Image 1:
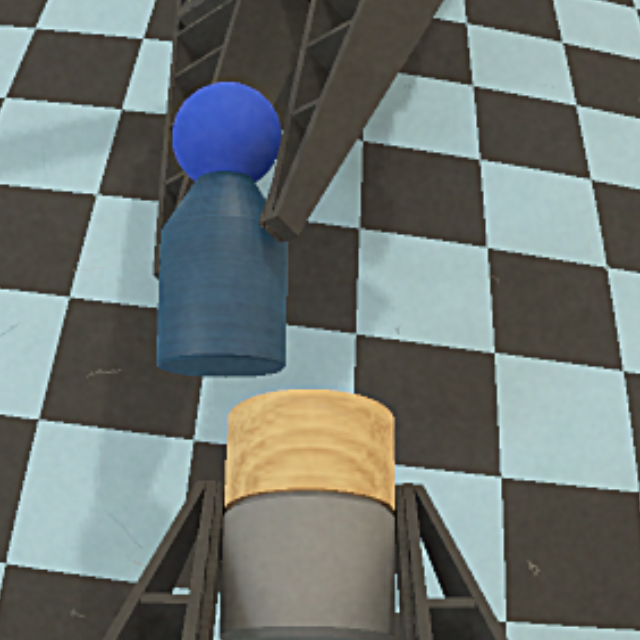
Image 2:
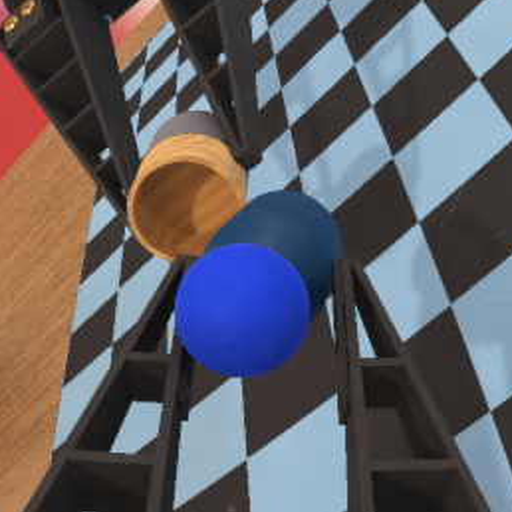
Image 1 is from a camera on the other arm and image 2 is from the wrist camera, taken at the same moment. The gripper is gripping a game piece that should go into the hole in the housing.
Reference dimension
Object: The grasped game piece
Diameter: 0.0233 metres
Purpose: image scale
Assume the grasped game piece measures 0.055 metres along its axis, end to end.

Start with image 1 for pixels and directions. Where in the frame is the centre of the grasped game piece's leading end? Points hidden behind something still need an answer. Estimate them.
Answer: (221, 368)
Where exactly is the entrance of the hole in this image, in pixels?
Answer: (310, 421)
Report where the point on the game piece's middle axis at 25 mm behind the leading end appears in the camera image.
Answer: (224, 233)
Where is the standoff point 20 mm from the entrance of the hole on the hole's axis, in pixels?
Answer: (312, 309)
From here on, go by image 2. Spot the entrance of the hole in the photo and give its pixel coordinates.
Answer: (185, 211)
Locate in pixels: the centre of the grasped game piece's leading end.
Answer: (285, 245)
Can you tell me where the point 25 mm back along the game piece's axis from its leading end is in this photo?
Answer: (263, 277)
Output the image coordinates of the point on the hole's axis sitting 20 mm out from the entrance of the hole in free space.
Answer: (176, 250)
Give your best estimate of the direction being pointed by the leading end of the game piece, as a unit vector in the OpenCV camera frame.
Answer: [0.21, -0.12, 0.97]
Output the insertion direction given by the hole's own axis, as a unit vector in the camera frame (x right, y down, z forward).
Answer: [0.05, -0.32, 0.94]
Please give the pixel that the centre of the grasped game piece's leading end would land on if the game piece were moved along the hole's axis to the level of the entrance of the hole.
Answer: (284, 215)
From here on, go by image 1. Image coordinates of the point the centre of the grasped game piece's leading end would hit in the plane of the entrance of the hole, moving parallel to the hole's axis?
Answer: (216, 450)
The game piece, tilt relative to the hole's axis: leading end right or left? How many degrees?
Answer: 1.3 degrees right
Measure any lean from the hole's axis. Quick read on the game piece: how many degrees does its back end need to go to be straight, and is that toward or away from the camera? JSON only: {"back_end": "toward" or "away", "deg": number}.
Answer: {"back_end": "away", "deg": 15.0}
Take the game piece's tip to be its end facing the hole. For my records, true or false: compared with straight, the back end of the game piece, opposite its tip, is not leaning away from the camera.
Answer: True
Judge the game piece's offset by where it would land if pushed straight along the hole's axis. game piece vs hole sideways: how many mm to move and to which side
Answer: 15.5 mm, right
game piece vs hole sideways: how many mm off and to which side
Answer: 15.5 mm, left
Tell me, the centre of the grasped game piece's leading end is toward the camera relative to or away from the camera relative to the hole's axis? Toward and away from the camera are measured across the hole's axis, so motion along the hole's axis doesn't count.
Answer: away
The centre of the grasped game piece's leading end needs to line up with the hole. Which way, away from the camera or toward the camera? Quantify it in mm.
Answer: 15.3 mm toward
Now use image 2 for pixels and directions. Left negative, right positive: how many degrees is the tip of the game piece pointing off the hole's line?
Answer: 10.5°
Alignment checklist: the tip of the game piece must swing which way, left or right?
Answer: left
